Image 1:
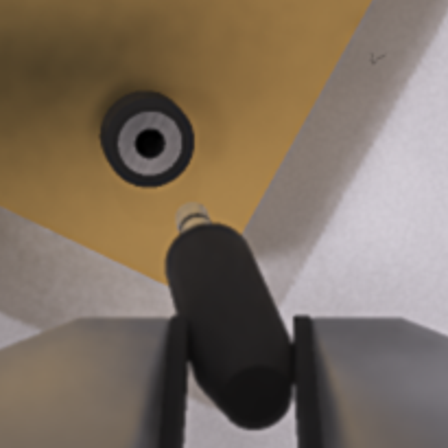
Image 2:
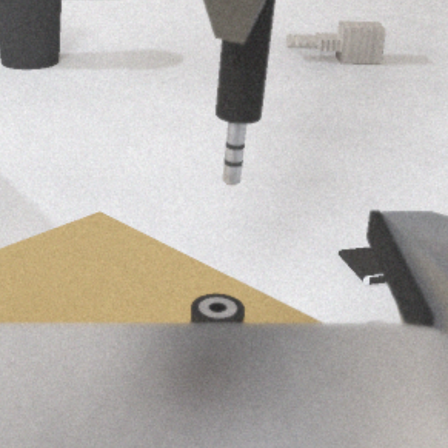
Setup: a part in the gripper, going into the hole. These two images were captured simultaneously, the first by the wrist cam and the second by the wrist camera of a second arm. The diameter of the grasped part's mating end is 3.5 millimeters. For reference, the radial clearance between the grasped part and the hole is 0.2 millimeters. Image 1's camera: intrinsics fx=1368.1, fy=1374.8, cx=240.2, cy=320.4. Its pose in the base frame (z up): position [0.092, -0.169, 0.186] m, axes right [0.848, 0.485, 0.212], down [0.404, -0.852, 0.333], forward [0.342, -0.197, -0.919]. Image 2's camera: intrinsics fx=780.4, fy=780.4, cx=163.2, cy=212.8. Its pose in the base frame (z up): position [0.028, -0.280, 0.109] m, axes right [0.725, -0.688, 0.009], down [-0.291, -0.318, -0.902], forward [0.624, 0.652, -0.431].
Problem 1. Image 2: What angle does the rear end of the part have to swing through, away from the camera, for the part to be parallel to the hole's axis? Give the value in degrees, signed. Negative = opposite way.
4
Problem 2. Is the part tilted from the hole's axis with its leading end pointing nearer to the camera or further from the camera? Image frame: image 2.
Further
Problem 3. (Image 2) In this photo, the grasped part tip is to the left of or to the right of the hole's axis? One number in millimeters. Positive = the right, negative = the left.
1
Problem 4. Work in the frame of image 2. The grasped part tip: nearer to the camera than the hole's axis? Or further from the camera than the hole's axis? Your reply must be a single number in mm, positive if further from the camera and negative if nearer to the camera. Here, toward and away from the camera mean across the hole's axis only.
0
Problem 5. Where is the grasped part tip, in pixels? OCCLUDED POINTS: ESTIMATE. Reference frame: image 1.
[191, 216]
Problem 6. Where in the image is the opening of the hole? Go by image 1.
[150, 143]
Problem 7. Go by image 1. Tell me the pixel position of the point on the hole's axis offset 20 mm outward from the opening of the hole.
[177, 182]
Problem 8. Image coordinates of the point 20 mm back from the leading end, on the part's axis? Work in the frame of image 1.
[217, 288]
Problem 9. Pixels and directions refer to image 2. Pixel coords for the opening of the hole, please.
[217, 307]
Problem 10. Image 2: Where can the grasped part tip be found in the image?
[231, 182]
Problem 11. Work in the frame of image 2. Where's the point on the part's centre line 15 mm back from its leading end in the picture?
[238, 109]
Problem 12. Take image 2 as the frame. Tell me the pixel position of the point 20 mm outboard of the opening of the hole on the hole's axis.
[221, 221]
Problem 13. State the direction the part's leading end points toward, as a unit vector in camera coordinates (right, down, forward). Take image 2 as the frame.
[-0.05, 0.87, 0.50]
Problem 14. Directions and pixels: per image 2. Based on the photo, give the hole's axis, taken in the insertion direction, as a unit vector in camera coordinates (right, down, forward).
[-0.01, 0.90, 0.43]
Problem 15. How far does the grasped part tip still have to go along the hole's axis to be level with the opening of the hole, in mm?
28 mm
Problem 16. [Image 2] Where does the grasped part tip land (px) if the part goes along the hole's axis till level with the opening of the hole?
[224, 308]
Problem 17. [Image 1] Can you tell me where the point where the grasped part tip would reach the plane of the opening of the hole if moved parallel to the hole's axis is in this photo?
[150, 155]
